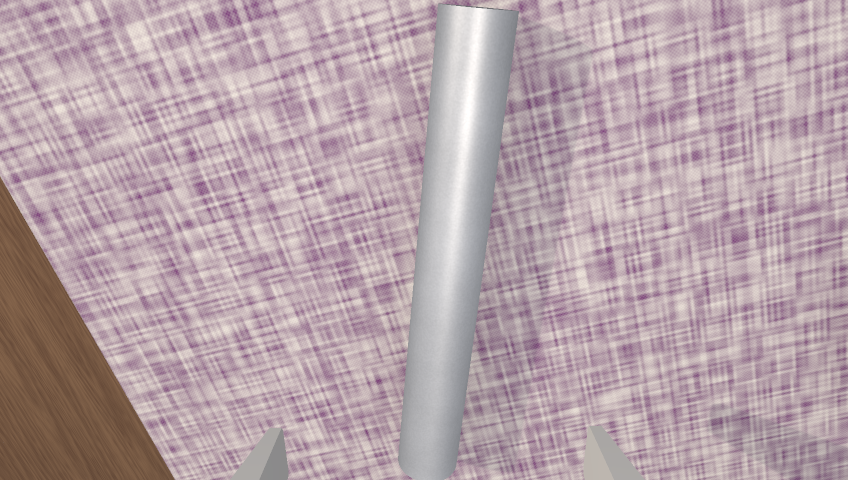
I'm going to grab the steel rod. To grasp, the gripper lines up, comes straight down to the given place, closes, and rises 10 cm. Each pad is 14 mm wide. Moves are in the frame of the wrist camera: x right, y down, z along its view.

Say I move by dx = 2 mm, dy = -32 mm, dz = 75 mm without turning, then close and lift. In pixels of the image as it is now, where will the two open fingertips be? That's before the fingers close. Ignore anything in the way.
(343, 280) and (533, 278)

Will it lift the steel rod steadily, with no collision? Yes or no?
No
